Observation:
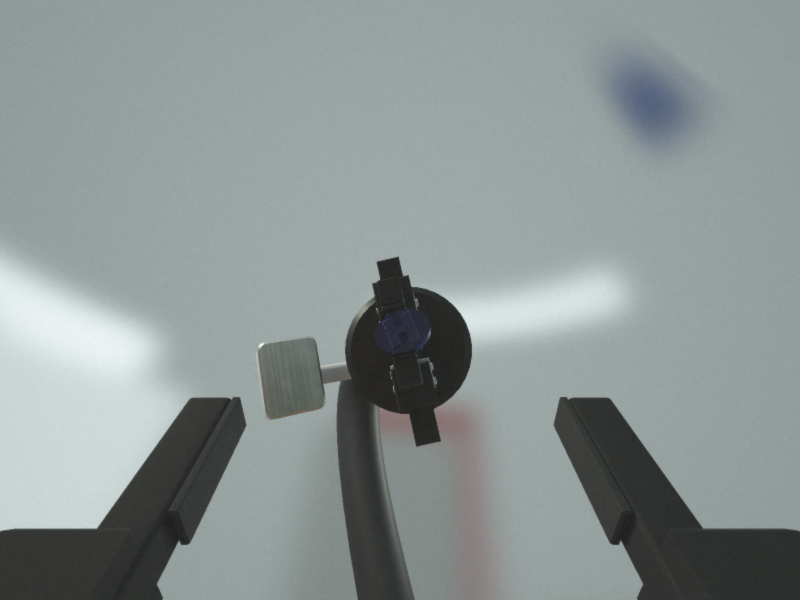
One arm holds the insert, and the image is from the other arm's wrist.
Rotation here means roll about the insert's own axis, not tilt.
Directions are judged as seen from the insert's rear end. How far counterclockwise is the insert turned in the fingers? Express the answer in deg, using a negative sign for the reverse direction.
-10
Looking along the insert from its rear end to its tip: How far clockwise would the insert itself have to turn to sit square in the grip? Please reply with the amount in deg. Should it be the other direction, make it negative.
-10
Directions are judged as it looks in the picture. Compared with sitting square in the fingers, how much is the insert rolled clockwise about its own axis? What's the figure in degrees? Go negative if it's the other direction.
-10
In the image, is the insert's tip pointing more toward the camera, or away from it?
Toward
